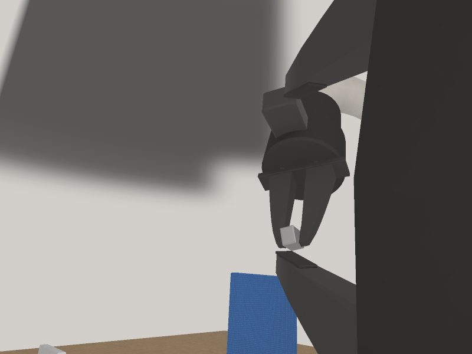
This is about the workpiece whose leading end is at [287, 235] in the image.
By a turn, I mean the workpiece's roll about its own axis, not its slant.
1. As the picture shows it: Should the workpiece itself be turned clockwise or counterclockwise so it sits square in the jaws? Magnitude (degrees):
clockwise, 7.6°
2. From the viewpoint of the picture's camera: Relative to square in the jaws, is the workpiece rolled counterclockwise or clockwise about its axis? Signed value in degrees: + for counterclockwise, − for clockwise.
+7.6
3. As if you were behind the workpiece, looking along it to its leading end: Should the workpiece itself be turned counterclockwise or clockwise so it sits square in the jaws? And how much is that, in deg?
counterclockwise, 7.6°
